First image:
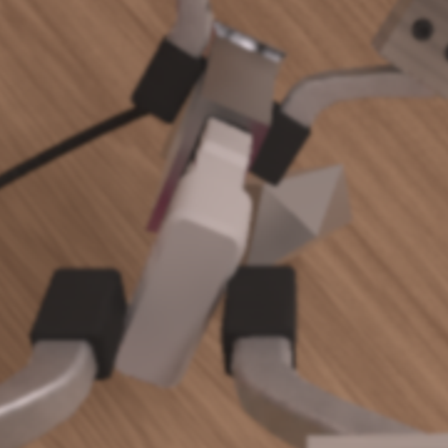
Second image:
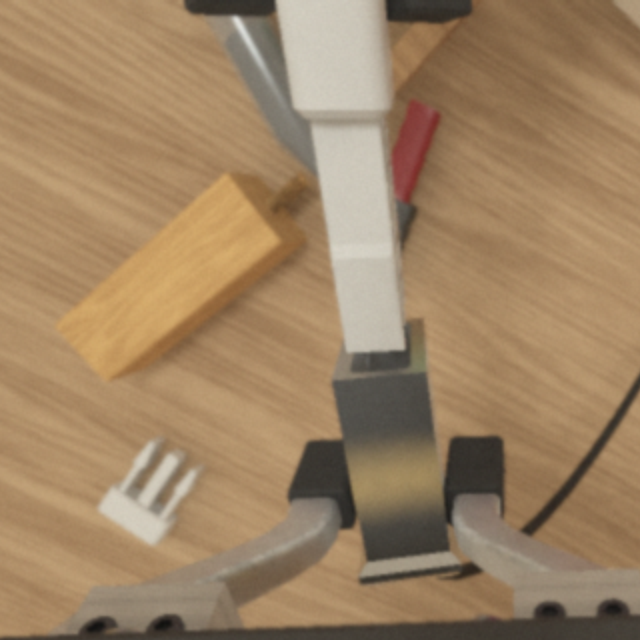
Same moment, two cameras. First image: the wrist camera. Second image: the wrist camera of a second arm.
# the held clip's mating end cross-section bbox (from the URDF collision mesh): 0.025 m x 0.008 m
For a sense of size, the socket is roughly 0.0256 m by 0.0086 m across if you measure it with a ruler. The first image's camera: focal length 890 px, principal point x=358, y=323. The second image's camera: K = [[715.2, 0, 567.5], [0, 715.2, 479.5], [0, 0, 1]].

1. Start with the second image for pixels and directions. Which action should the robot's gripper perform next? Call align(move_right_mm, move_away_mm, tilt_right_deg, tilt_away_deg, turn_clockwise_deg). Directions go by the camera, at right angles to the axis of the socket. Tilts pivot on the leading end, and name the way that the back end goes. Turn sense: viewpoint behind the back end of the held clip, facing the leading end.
align(0.2, 2.2, -2, 5, 0)

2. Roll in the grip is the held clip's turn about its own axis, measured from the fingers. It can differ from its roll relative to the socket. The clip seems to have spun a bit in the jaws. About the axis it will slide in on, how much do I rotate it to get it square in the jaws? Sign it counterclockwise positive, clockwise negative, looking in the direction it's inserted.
26.5°

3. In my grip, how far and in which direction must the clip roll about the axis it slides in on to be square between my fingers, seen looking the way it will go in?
26.5° counterclockwise

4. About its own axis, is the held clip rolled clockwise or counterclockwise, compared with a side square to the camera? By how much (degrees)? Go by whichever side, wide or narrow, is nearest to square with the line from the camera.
Clockwise, 4.4 deg
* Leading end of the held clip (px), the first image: x=207, y=180
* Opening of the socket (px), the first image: x=205, y=180
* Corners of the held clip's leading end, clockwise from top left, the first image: x=209, y=116, x=252, y=136, x=205, y=240, x=164, y=223
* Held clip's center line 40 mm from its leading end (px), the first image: x=177, y=295
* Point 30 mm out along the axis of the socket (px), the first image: x=185, y=272
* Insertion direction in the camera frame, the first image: [-0.03, -0.61, 0.79]
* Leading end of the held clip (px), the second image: x=378, y=323
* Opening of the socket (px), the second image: x=383, y=345
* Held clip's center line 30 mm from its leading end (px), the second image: x=350, y=100
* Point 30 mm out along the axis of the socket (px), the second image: x=349, y=133
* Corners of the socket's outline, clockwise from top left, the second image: x=360, y=326, x=410, y=321, x=410, y=368, x=348, y=374
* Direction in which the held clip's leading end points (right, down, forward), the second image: [-0.02, 0.85, 0.53]
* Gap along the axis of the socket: 4.1 mm
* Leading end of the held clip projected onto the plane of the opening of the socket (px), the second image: x=382, y=349
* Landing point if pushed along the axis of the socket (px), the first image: x=209, y=170

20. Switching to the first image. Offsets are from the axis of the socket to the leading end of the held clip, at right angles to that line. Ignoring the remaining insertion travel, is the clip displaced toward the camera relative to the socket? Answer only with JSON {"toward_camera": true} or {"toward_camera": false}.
{"toward_camera": true}

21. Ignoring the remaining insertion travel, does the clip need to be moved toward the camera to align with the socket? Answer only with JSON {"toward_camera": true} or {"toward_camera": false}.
{"toward_camera": false}
